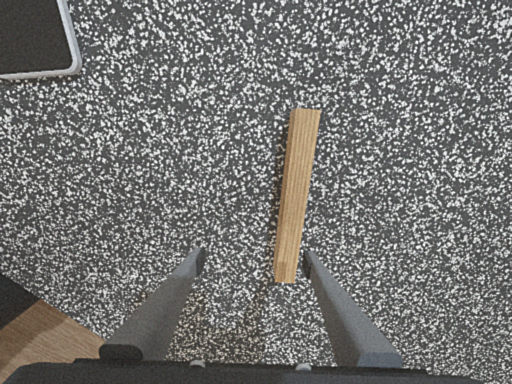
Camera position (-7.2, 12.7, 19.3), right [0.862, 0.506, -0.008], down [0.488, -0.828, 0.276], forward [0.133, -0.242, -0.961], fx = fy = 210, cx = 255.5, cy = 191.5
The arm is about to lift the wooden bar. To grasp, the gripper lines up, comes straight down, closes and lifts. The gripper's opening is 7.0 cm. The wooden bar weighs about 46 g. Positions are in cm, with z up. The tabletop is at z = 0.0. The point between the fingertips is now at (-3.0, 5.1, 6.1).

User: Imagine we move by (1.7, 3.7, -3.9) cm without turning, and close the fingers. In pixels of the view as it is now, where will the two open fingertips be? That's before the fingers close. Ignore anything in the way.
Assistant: (252, 205) and (333, 207)

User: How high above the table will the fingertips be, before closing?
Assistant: 2.2 cm

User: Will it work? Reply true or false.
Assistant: true

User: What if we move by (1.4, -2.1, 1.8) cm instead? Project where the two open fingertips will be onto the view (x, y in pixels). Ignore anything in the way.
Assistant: (203, 302) and (307, 305)

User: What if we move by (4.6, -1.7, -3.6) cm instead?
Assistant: (250, 268) and (325, 271)

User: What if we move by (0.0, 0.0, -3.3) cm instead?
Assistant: (214, 233) and (294, 235)

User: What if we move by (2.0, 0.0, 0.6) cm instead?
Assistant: (228, 272) and (327, 275)

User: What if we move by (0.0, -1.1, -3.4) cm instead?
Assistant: (209, 241) and (287, 244)

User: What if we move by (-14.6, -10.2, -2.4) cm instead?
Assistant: (6, 252) and (88, 254)

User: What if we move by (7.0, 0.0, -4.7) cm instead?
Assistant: (281, 259) and (352, 262)
